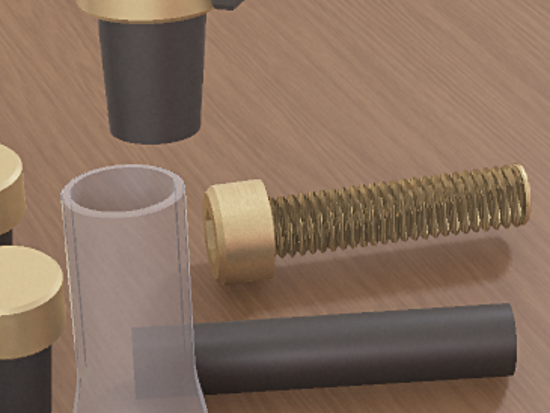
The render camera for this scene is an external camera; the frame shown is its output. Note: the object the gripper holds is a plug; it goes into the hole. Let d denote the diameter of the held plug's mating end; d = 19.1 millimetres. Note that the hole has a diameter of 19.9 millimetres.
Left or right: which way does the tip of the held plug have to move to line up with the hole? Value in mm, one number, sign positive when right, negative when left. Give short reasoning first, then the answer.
Tip at (155, 127), hole at (122, 189)
Gap along the axis ≈ 12.0 mm
Pushed straight in, it lands at (158, 187)
Its miss has a component of 36.2 px right
Scale that way ≈ 5.37 px/mm
Offset = 36.2 / 5.37 = 6.7 mm
Answer: -6.7
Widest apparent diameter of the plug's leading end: 91 px
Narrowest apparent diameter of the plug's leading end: 33 px
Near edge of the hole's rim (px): (123, 211)
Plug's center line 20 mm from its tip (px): (151, 21)
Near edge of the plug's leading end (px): (156, 144)
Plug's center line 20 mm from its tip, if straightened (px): (148, 23)
